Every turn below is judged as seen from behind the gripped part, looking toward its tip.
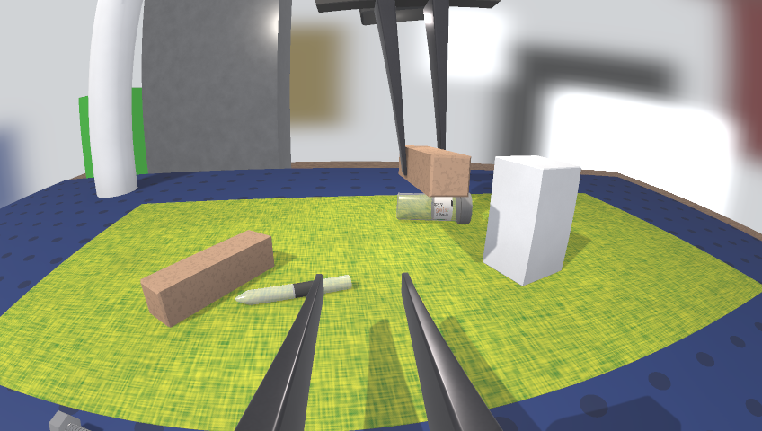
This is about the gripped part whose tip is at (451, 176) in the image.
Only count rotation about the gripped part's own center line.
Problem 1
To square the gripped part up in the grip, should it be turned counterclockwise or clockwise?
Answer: clockwise
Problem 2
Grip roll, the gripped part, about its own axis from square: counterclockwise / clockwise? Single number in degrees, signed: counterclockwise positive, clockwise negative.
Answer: +6
